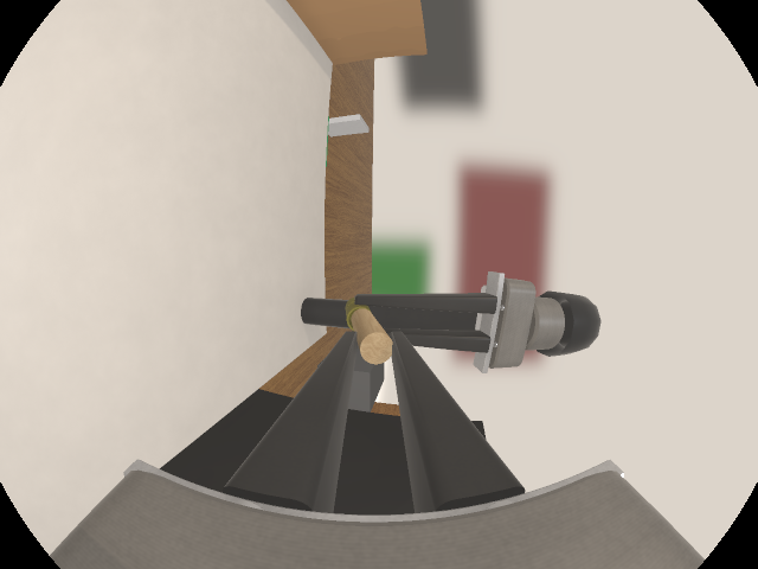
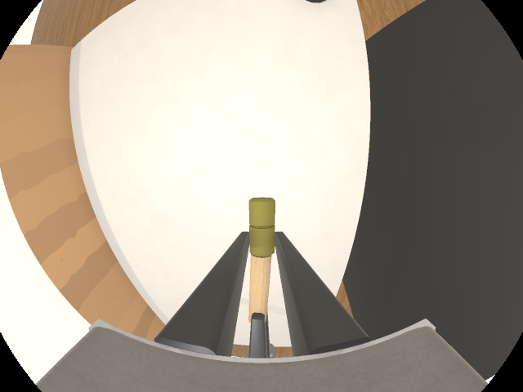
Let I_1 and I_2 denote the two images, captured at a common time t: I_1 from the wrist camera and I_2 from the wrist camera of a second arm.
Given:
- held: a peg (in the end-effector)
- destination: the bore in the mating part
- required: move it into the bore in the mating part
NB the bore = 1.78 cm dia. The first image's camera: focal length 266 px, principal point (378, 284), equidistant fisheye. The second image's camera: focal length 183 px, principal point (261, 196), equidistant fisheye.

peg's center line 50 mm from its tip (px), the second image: (258, 302)
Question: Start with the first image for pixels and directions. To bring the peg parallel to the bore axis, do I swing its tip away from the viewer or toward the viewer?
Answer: toward
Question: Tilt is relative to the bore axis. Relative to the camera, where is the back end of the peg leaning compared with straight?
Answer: Toward the camera
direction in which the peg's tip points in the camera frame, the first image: [-0.16, -0.07, 0.98]
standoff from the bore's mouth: 1.8 mm
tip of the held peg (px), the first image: (362, 319)
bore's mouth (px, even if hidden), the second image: (262, 251)
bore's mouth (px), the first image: (360, 319)
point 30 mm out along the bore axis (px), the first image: (363, 331)
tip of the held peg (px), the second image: (261, 254)
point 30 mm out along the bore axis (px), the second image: (262, 282)
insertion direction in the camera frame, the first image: [-0.15, -0.13, 0.98]
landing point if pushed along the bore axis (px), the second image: (261, 252)
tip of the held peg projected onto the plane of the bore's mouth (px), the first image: (362, 318)
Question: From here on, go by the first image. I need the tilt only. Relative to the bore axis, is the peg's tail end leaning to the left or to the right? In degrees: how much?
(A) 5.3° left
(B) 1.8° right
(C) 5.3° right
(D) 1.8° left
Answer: B
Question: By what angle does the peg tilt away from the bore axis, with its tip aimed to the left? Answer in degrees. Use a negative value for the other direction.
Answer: +1.8
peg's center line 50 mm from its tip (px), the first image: (371, 336)
